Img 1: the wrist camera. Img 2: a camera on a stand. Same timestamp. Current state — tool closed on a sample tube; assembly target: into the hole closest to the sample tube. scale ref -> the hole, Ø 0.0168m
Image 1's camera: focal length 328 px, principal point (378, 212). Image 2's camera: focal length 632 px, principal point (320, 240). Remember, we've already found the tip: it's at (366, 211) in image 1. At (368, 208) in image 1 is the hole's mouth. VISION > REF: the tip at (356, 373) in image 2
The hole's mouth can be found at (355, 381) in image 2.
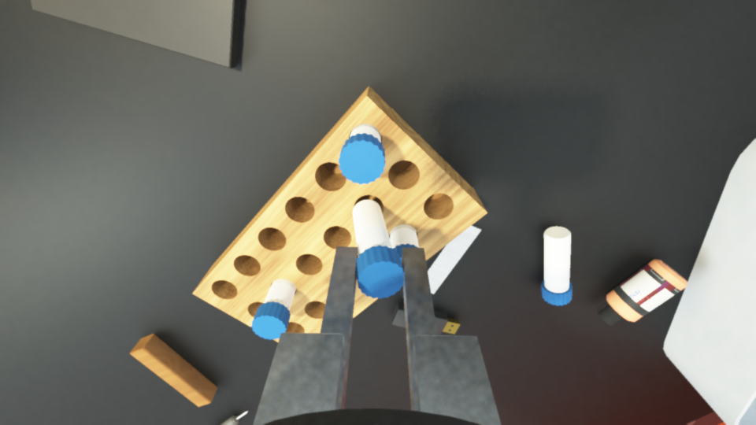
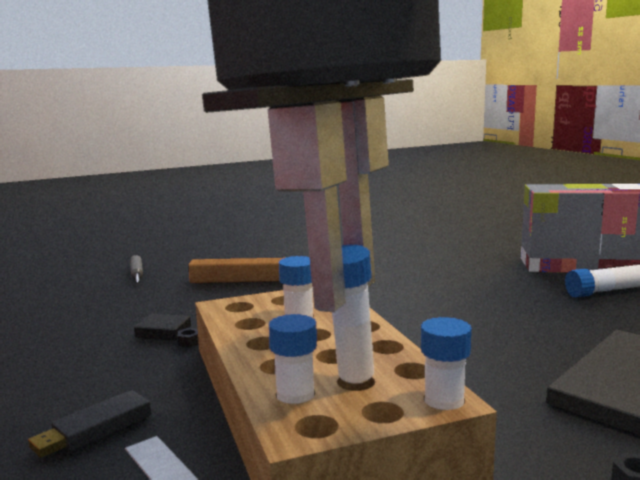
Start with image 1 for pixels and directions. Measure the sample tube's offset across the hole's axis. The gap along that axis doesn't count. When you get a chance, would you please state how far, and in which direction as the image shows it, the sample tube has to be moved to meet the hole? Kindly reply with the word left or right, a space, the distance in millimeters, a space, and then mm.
right 1.0 mm

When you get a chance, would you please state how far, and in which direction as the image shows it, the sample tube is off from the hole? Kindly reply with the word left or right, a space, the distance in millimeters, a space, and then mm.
left 1.0 mm
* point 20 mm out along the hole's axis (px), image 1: (367, 227)
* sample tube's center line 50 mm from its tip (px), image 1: (379, 269)
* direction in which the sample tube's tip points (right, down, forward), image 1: [-0.13, -0.49, 0.86]
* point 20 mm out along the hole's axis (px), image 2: (355, 339)
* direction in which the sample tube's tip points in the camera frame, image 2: [0.10, 0.92, 0.37]
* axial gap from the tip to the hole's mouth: 3.2 mm
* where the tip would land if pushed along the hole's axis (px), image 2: (356, 380)
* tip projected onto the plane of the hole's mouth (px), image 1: (367, 208)

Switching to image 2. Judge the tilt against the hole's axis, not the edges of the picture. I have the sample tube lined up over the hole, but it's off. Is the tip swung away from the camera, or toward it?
Away from the camera.
